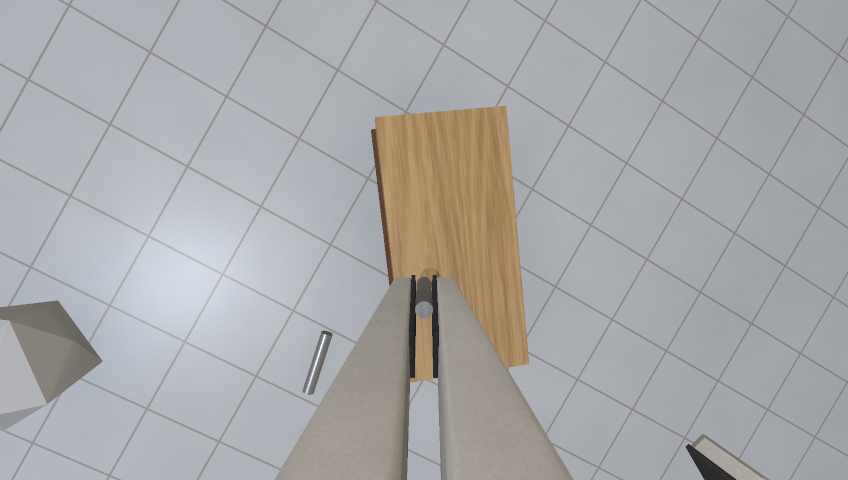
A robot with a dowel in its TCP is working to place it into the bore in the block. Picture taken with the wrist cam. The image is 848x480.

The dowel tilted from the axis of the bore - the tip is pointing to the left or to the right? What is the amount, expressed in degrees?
6° right

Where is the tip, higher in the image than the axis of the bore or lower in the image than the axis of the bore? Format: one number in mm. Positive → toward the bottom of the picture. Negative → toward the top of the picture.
1.3

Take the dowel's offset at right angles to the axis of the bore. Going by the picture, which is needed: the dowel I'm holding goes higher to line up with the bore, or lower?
higher

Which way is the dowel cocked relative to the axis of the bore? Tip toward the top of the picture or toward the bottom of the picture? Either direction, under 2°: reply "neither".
Up

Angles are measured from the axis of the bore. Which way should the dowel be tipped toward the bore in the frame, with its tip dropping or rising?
dropping

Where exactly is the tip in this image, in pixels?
(424, 283)

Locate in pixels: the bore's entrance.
(430, 277)

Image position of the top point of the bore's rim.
(430, 268)

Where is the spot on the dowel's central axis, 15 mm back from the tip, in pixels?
(424, 296)

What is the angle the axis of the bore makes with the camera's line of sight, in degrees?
12

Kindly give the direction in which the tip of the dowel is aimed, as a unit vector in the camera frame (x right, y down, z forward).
[0.00, -0.16, 0.99]

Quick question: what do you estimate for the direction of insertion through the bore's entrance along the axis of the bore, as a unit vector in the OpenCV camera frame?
[-0.11, -0.08, 0.99]

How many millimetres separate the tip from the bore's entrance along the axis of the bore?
Can't tell exactly from nearly end-on: about 0 to 14 mm. A look from the side would settle it.

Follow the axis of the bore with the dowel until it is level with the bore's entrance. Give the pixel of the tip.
(422, 281)

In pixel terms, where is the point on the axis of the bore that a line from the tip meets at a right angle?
(432, 279)

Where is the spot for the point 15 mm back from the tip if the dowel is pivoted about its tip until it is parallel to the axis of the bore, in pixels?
(429, 292)
